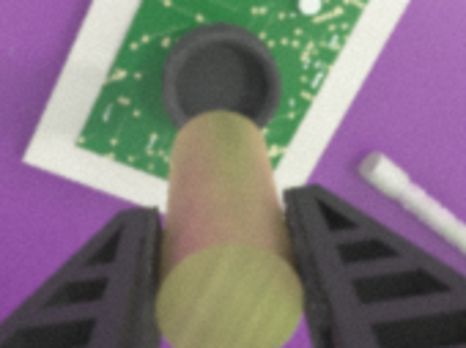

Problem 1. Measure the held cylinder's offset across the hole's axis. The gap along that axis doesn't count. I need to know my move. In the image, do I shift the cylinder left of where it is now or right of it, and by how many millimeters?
Right of it, 3.2 mm
